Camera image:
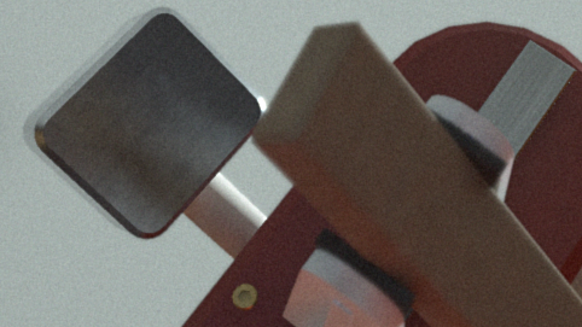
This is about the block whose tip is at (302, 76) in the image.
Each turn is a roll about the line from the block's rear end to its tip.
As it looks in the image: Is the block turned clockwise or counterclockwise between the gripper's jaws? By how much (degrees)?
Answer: Counterclockwise, 16 degrees

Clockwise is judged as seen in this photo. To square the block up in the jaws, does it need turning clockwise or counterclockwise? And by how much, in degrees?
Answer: Clockwise, 16 degrees

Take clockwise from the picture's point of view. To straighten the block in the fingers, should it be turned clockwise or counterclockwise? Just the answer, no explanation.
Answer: Clockwise
